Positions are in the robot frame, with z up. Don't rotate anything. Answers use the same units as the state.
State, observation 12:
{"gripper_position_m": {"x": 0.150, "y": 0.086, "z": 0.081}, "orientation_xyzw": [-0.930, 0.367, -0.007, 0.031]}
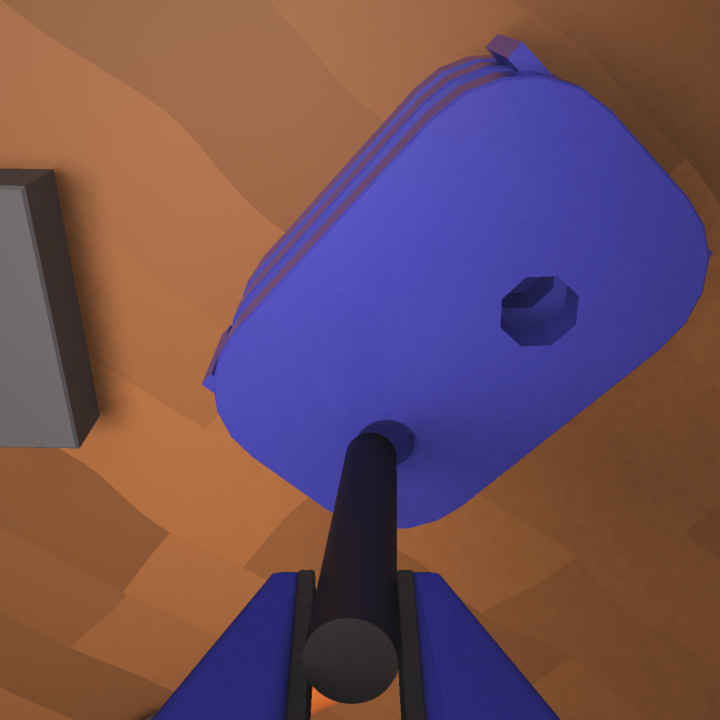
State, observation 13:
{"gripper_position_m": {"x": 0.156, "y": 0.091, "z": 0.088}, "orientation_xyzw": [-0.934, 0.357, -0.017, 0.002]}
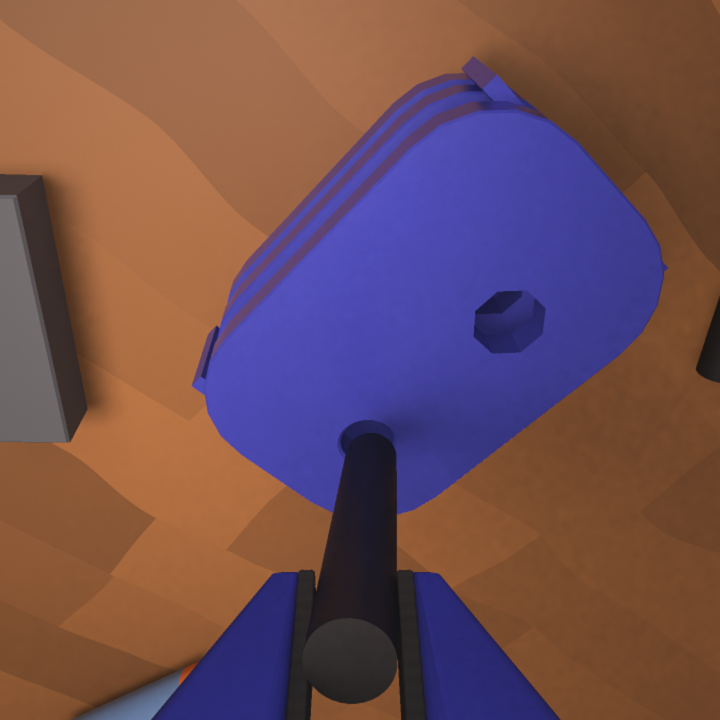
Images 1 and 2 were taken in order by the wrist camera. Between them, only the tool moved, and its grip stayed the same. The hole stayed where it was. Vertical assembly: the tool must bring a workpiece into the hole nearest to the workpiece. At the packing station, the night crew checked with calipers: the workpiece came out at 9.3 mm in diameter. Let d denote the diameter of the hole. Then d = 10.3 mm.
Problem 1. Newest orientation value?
[-0.934, 0.357, -0.017, 0.002]

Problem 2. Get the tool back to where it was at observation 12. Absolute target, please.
{"x": 0.150, "y": 0.086, "z": 0.081}
